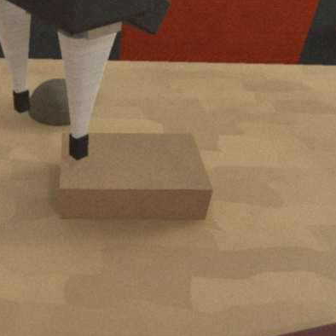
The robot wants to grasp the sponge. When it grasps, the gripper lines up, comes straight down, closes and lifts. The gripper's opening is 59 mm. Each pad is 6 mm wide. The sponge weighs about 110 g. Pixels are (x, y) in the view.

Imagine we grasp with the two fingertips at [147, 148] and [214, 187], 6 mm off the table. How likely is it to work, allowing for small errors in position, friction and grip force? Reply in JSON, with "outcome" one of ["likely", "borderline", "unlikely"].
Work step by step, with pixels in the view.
Way in: clear.
The fingers overlap it by 20 mm from their tips.
They meet a corner or a slope.
That's too steep for friction to hold.
Answer: {"outcome": "unlikely"}
